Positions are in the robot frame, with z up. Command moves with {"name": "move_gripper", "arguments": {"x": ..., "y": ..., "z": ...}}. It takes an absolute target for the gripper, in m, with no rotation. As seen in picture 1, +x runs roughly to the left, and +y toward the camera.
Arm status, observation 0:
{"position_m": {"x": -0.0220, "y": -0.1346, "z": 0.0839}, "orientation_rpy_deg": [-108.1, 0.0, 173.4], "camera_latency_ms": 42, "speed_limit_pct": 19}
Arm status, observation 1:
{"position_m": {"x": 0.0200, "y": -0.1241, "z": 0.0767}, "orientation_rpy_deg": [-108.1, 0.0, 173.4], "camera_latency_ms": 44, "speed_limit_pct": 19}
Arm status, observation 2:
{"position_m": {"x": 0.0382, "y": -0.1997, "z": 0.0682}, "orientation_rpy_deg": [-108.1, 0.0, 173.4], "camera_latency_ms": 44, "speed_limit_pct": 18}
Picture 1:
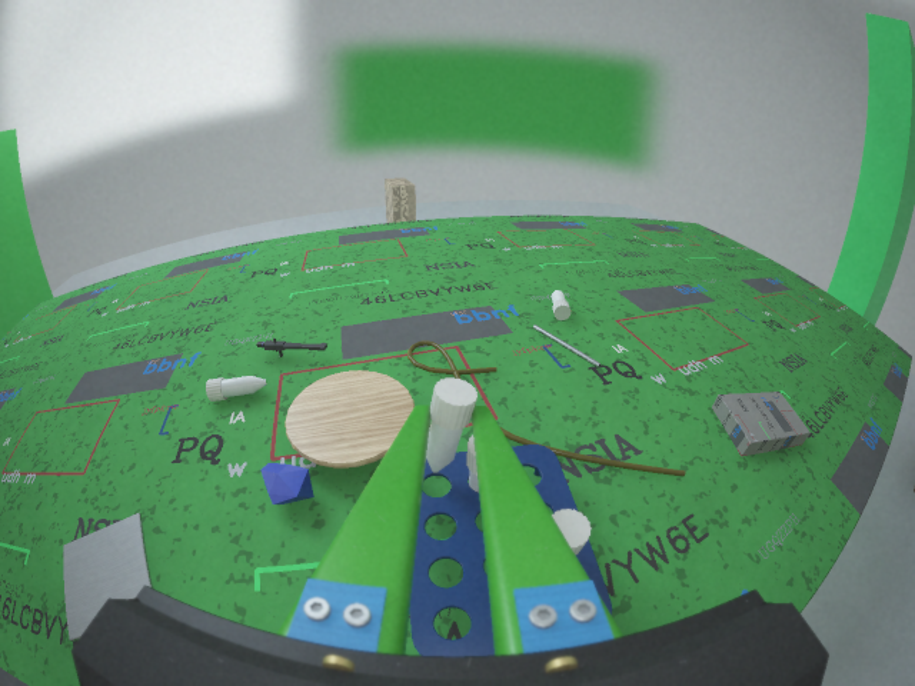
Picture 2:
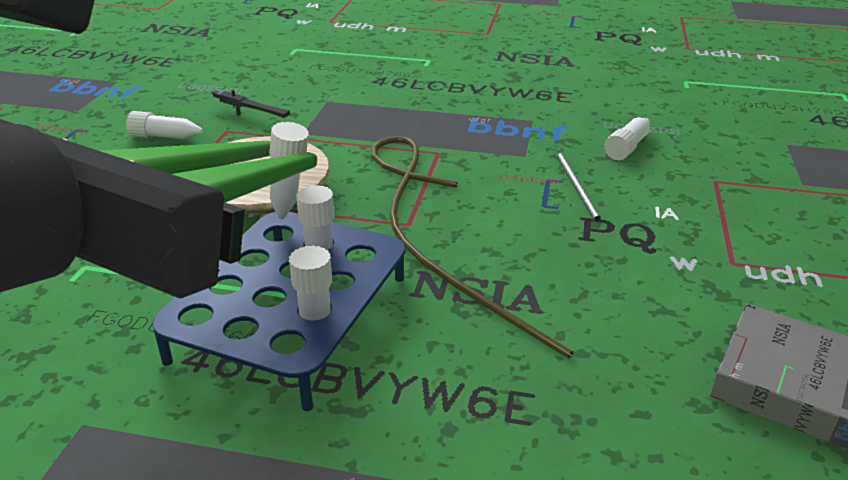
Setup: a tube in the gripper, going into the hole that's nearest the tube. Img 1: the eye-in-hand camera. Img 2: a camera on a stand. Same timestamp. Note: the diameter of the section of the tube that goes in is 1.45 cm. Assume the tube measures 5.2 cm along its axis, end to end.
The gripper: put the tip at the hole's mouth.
{"name": "move_gripper", "arguments": {"x": 0.0382, "y": -0.1954, "z": 0.0609}}
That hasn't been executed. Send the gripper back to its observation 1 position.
{"name": "move_gripper", "arguments": {"x": 0.0200, "y": -0.1241, "z": 0.0767}}
